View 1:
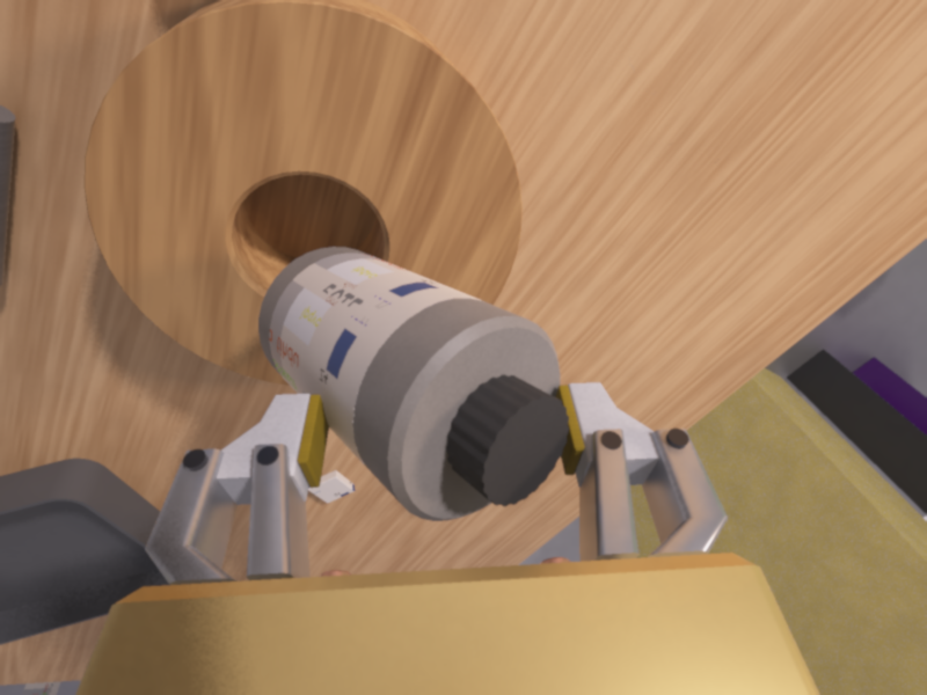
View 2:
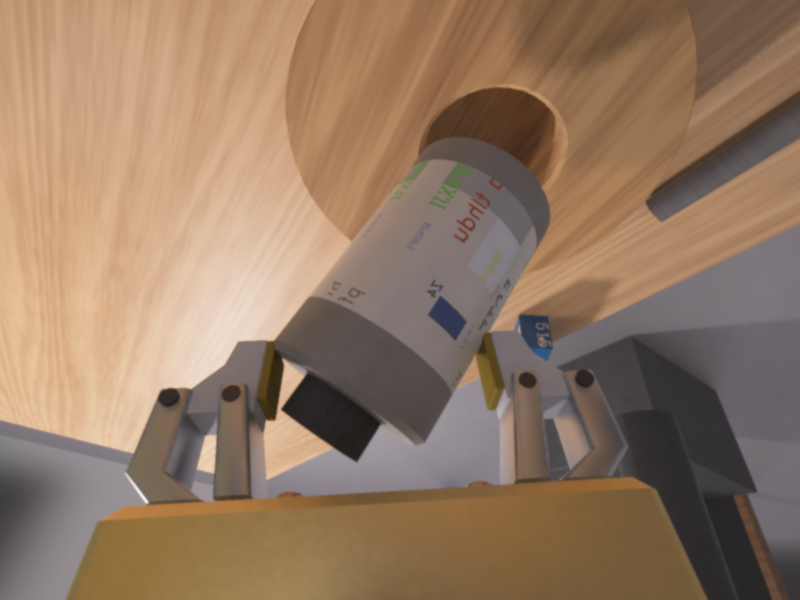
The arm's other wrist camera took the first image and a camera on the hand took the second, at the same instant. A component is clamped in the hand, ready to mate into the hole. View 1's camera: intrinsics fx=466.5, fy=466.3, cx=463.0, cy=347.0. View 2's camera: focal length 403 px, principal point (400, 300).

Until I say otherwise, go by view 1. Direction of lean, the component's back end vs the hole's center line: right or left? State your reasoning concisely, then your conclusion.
Leading end at (332, 318)
50 mm back along its center line: (408, 370)
If it were straight, that would be at (335, 428)
The difference has a component of 71.2 px right
At about 3.61 px/mm, that's 71.2 / 3.61 = 19.7 mm
Its back end leans asin(19.7 / 50) = 23° that way, so its leading end points left
Final answer: right

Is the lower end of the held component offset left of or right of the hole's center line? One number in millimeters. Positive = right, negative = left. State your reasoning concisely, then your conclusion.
Leading end at (332, 318), hole at (311, 248)
Gap along the axis ≈ 36.9 mm
Pushed straight in, it lands at (330, 264)
Its miss has a component of 18.9 px right
Scale that way ≈ 2.57 px/mm
Offset = 18.9 / 2.57 = 7.4 mm
Final answer: +7.4

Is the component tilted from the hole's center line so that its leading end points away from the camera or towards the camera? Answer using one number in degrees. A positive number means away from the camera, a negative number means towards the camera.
+20

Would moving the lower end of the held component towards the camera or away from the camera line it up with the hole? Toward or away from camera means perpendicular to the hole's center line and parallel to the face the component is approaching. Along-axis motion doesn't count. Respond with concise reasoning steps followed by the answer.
View 1: leading end at (332, 318), hole at (311, 248)
View 2: leading end at (481, 196), hole at (490, 159)
Let g be the gap along the axis, d the offset away from view 1's camera, and s the offset to the right in view 1
s ≈ 7.4 mm
In view 1 it looks 24.0 mm out along the axis: 0.49 g + 0.87 d - 0.03 s = 24.0
In view 2 it looks 12.0 mm out along the axis: 0.54 g - 0.77 d - 0.35 s = 12.0
Solving: g = 37.0 mm, d = 7.0 mm
Final answer: towards
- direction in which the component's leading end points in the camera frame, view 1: [-0.63, -0.34, 0.70]
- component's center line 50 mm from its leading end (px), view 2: (407, 304)
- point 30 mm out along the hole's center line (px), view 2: (493, 203)
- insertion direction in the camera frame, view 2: [0.10, -0.78, 0.62]
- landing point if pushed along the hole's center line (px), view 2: (479, 140)

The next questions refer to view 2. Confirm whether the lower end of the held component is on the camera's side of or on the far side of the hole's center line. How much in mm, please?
camera's side, 9.2 mm
